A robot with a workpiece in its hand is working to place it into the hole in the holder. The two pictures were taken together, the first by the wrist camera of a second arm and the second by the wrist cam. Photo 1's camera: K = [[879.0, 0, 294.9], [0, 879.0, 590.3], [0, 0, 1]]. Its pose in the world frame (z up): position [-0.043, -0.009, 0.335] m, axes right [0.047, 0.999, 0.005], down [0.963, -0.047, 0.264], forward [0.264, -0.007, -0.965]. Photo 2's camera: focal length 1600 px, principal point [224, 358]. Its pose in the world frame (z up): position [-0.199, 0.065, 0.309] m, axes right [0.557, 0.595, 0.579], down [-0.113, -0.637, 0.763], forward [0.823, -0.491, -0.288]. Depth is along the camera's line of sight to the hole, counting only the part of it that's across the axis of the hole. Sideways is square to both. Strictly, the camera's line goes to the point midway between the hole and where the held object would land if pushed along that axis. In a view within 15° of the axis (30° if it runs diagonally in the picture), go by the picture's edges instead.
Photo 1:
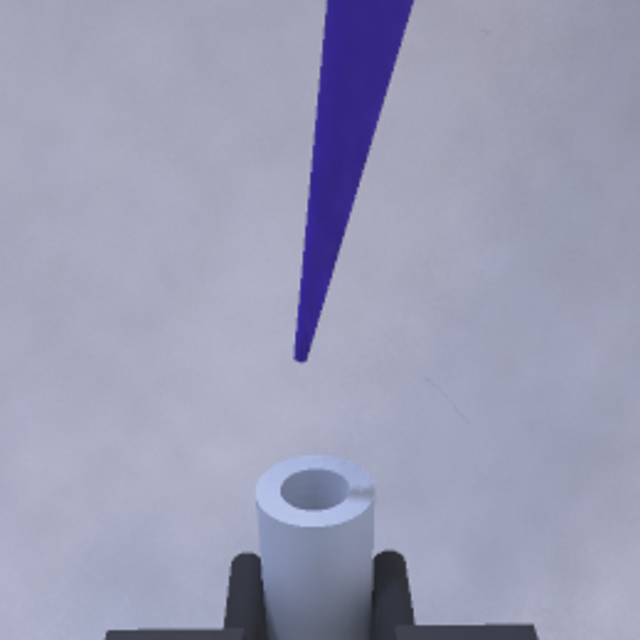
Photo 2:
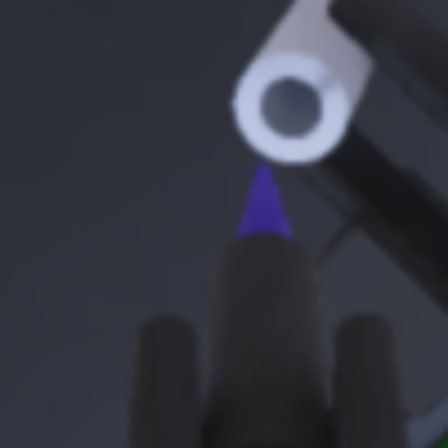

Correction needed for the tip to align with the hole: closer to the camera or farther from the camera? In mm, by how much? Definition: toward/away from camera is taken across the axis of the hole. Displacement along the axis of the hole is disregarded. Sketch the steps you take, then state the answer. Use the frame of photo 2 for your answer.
Photo 2: tip at [263, 169], hole at [291, 108]
Photo 1: tip at [300, 358], hole at [315, 489]
Let g be the gap along the axis, d the offset away from photo 2's camera, and s the offset to the right in photo 2
s ≈ 0.8 mm
In photo 2 it looks 7.6 mm out along the axis: 0.37 g + 0.93 d = 7.6
In photo 1 it looks 13.3 mm out along the axis: 0.8 g - 0.12 d - 0.58 s = 13.3
Solving: g = 17.4 mm, d = 1.3 mm
Answer: 1.3 mm closer
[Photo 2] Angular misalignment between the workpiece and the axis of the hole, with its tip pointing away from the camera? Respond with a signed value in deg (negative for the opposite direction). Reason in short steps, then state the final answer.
Tip at [263, 169]
50 mm back along its center line: [265, 331]
If it were straight, that would be at [149, 371]
The difference has a component of 85.2 px closer to the camera
At about 9.91 px/mm, that's 85.2 / 9.91 = 8.6 mm
Its back end leans asin(8.6 / 50) = 10° that way, so its tip points farther from the camera
Answer: 10
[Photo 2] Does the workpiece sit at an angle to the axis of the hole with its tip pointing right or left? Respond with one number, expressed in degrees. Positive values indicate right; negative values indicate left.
-8
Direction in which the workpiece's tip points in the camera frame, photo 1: [-0.16, 0.65, 0.75]
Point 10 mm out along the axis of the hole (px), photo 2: [275, 135]
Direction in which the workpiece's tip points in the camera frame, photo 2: [0.02, -0.39, 0.92]
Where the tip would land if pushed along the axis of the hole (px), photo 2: [291, 120]
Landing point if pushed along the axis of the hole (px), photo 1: [305, 494]
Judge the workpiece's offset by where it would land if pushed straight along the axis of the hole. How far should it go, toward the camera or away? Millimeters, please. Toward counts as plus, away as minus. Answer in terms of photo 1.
-1.0 mm
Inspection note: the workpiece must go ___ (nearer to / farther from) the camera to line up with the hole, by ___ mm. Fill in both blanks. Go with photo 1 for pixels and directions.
Farther from, 1.0 mm
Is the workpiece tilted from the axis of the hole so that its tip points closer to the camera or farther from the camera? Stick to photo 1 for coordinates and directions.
Farther
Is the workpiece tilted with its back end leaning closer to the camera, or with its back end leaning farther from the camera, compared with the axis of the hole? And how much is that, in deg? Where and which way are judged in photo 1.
6° closer
